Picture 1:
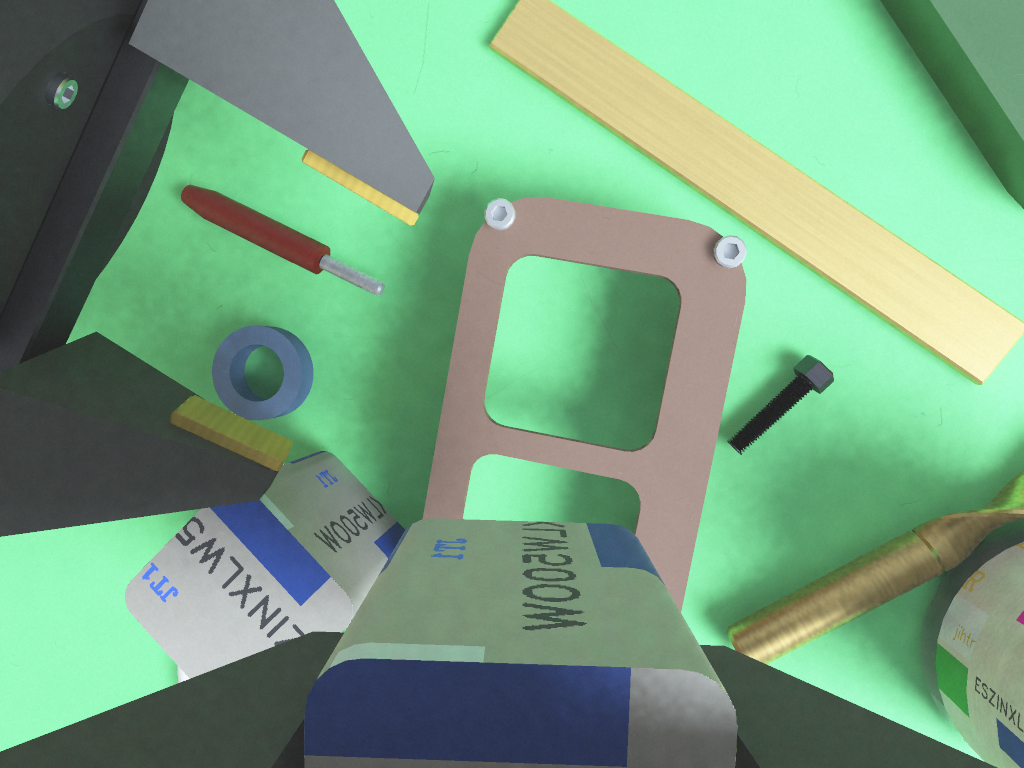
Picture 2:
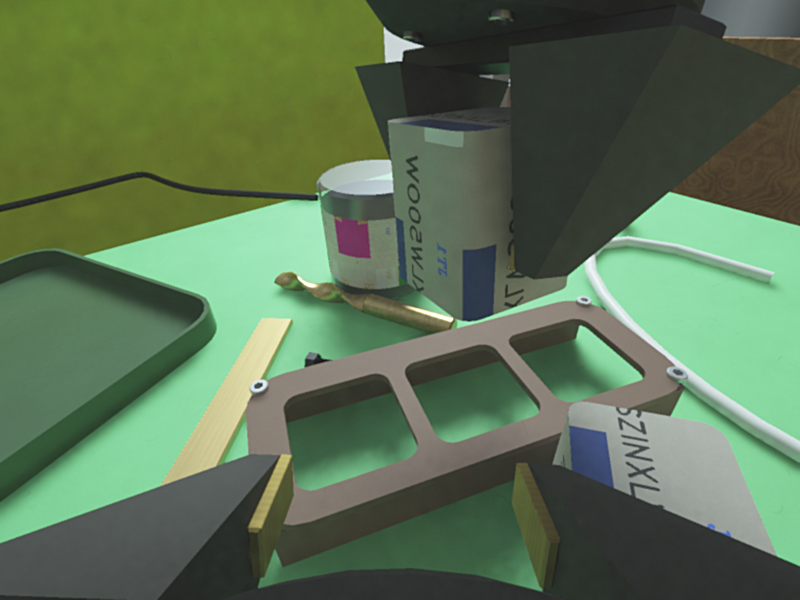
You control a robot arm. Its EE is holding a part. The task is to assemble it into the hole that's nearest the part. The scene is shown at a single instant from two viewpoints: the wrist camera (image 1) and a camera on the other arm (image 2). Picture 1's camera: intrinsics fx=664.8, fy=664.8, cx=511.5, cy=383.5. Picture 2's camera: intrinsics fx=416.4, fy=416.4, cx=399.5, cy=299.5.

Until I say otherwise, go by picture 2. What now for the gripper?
Swing the part's back end 3° right and 5° toward the camera, pivoting on its leading end. Turn it 9° clockwise, as seen from its back end. Then slide it straight in.
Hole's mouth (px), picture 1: [542, 551]
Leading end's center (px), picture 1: [518, 640]
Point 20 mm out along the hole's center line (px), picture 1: [534, 581]
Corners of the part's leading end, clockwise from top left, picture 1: [398, 517], [644, 524], [634, 760], [394, 752]
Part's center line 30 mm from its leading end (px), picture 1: [516, 761]
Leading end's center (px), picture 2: [478, 278]
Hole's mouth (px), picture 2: [469, 387]
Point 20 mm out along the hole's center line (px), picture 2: [472, 346]
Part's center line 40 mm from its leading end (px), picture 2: [482, 138]
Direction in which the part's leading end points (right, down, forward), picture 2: [0.07, 0.87, 0.48]
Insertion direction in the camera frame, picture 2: [0.03, 0.82, 0.57]
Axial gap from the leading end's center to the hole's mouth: 47 mm
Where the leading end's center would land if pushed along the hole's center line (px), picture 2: [469, 387]
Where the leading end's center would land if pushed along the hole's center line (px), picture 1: [540, 550]
